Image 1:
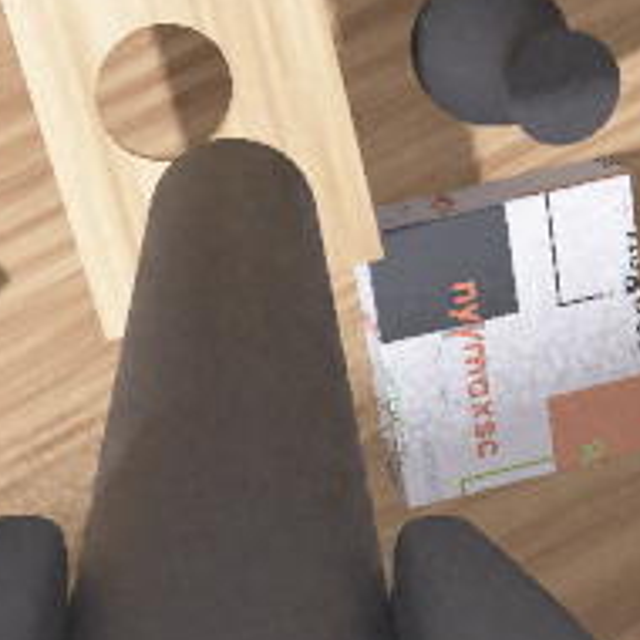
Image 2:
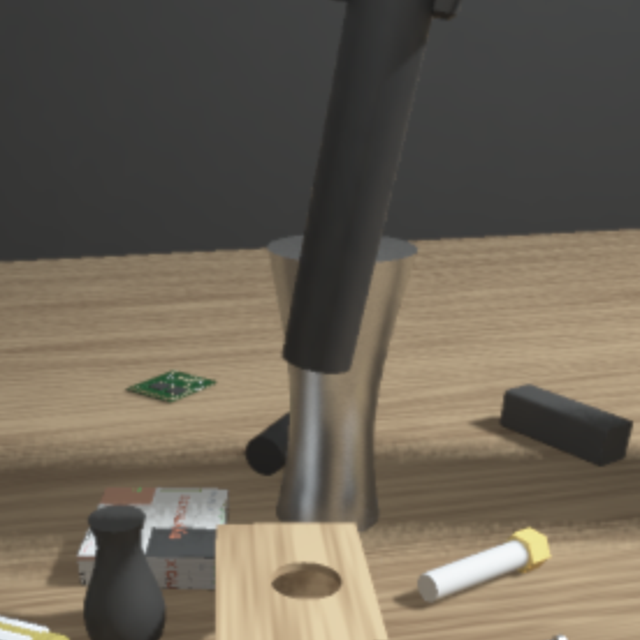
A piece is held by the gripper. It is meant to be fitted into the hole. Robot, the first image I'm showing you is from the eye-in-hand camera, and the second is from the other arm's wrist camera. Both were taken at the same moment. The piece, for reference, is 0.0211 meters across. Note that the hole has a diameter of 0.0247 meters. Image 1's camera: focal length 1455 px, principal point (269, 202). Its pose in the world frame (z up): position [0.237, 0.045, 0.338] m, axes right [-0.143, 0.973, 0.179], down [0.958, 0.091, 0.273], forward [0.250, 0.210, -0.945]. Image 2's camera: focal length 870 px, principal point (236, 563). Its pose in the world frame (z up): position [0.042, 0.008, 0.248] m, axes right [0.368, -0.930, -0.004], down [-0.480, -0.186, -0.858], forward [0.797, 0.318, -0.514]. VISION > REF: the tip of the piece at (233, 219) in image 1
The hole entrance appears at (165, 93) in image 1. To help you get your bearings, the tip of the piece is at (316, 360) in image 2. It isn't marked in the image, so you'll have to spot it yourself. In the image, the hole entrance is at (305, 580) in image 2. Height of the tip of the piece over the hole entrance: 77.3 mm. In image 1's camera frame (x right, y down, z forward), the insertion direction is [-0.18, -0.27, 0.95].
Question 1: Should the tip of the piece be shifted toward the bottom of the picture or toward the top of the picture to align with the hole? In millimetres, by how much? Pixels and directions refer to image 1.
0.0 mm

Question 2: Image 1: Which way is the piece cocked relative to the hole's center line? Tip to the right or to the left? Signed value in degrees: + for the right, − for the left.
+9.0
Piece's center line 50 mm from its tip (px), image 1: (232, 380)
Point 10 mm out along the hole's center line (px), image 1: (172, 105)
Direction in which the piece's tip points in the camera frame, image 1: [-0.02, -0.28, 0.96]
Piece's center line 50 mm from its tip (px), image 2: (353, 181)
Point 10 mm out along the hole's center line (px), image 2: (307, 555)
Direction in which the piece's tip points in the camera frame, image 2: [-0.15, 0.83, 0.54]
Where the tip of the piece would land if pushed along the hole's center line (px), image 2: (306, 580)
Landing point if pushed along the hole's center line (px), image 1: (164, 93)
